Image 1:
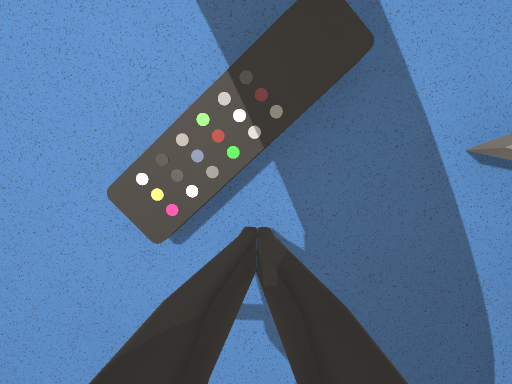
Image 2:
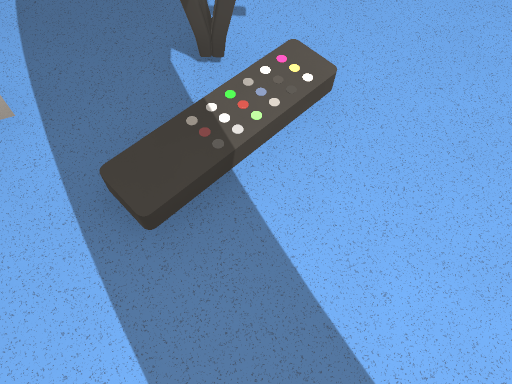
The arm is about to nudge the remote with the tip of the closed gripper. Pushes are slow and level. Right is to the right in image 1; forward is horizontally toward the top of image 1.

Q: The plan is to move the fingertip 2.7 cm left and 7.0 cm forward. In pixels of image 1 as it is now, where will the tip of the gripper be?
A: [211, 130]

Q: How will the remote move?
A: It slides, and turns clockwise by about 25° (seen from above).

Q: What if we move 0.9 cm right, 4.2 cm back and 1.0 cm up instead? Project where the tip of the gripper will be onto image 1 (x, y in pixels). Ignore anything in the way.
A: [271, 317]
